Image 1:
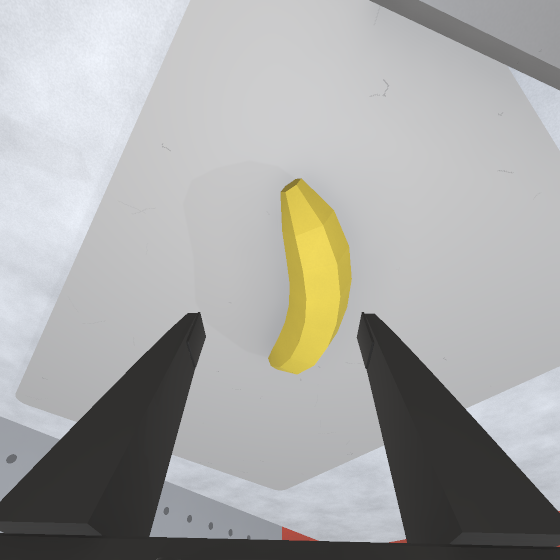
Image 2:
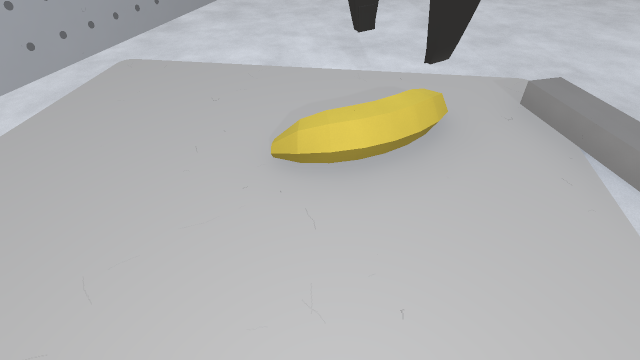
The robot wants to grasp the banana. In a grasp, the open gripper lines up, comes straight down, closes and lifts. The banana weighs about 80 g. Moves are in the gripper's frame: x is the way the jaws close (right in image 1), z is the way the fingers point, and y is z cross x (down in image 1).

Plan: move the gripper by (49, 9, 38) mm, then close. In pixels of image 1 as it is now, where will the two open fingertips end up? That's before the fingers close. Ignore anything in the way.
(310, 288) and (430, 288)

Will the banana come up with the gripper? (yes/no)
no
